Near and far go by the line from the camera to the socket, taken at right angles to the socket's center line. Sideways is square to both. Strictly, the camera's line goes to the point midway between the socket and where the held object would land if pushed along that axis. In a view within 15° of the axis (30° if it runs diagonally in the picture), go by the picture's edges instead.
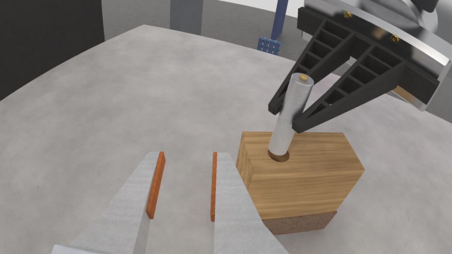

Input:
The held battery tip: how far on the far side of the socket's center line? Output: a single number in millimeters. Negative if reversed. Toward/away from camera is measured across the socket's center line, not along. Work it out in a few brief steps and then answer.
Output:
Bottom at (277, 148), socket at (278, 153)
Gap along the axis ≈ 4.8 mm
Pushed straight in, it lands at (275, 154)
Its miss has a component of 2.3 px toward the camera
Scale that way ≈ 1.23 px/mm
Offset = 2.3 / 1.23 = 1.9 mm
=> -1.9
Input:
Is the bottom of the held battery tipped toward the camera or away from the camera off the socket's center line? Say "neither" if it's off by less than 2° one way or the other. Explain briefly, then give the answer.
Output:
If it were straight, the held battery would be seen about 48° from end-on
It's seen about 48° from end-on
Its top leans 48 - 48 = 0°
=> neither
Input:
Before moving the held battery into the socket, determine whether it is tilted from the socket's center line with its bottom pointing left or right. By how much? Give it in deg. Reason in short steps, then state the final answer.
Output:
Bottom at (277, 148)
30 mm back along its center line: (294, 103)
If it were straight, that would be at (292, 102)
The difference has a component of 2.5 px right
At about 2.14 px/mm, that's 2.5 / 2.14 = 1.2 mm
Its top leans asin(1.2 / 30) = 2° that way, so its bottom points left
=> Left, 2°
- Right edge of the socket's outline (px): (289, 157)
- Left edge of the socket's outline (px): (268, 150)
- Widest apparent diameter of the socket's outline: 23 px
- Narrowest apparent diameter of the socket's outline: 15 px
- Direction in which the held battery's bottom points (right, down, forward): [-0.13, 0.74, 0.65]
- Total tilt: 2°
